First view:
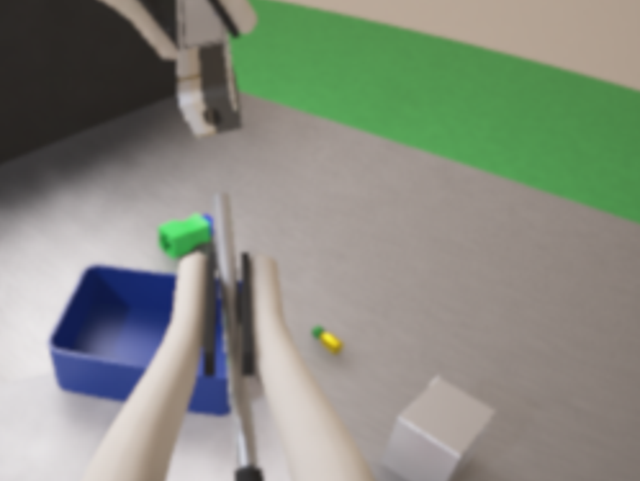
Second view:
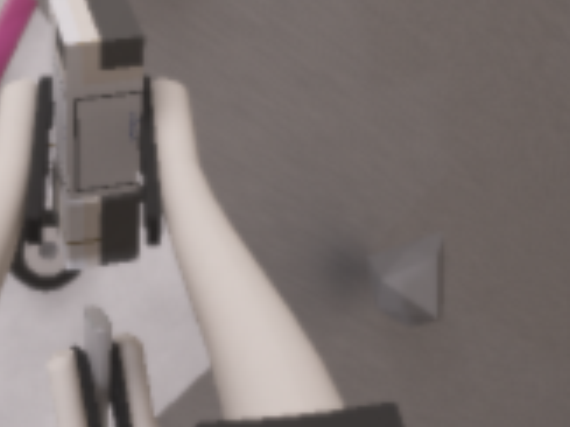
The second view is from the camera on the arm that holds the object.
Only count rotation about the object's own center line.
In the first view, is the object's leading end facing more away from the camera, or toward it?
toward

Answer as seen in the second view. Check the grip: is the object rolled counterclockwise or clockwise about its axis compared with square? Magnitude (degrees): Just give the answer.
11° counterclockwise

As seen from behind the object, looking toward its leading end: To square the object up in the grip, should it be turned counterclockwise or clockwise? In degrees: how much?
11° clockwise
